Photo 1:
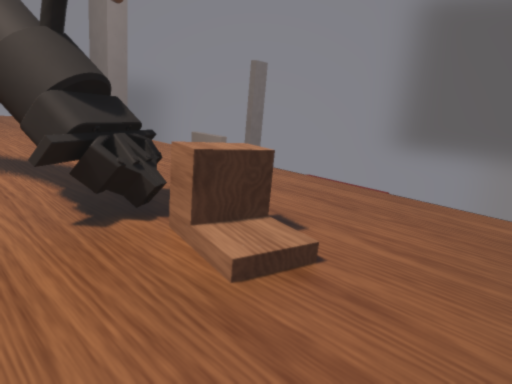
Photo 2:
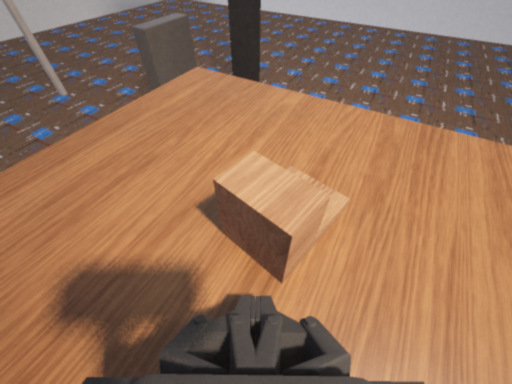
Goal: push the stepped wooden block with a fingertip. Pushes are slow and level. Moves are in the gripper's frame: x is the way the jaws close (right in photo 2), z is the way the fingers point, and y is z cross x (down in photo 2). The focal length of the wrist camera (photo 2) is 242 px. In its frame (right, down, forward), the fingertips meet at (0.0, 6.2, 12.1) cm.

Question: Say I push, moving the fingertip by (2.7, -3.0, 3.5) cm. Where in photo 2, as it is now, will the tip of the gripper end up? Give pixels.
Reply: (300, 236)

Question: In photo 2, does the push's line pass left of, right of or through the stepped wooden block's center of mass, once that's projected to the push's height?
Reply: Right of it

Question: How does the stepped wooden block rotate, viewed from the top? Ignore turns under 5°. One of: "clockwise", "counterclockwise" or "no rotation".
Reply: counterclockwise
